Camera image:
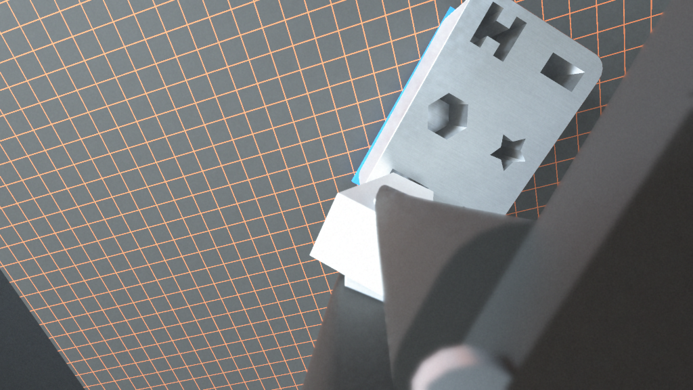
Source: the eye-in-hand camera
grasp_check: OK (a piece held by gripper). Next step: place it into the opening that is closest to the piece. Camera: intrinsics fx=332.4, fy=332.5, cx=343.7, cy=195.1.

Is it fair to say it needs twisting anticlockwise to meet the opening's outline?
No
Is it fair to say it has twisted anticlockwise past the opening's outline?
Yes
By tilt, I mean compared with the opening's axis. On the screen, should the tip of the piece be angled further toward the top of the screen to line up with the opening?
Yes
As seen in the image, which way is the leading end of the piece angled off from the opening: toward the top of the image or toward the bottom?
bottom
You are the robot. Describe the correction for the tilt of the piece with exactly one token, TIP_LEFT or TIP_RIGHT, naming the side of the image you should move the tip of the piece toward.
TIP_LEFT
